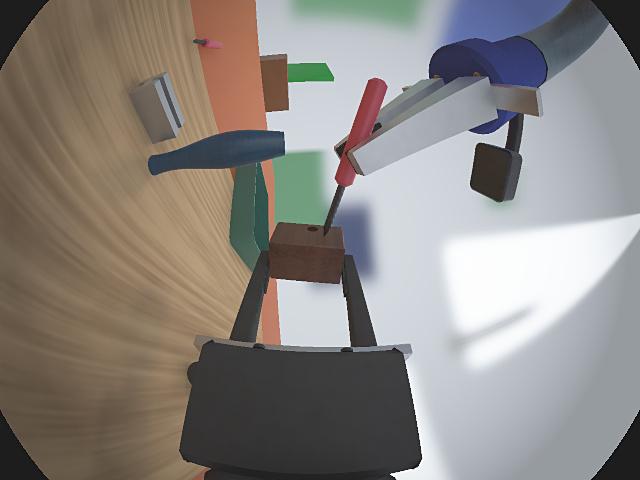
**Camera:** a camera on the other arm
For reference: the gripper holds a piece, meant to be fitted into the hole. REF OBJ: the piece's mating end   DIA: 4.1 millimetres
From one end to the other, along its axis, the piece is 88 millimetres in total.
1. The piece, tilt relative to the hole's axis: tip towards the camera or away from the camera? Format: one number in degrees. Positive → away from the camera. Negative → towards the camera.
0.6
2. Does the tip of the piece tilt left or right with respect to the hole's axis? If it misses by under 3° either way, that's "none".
left
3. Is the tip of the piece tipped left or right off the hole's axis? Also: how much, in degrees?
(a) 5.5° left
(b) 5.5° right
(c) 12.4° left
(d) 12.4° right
c
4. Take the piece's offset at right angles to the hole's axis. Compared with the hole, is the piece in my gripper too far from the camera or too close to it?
It's too close to the camera.
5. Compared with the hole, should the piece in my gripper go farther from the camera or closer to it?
It should go farther from the camera.
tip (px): (323, 236)
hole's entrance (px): (312, 229)
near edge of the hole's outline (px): (312, 231)
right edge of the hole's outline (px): (318, 229)
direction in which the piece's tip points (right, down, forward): [-0.29, 0.83, 0.48]
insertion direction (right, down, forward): [-0.08, 0.87, 0.48]
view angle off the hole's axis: 63.7°
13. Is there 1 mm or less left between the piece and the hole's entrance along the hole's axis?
yes
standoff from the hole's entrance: 0.2 mm
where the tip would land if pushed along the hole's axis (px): (323, 236)
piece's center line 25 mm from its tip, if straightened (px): (328, 194)
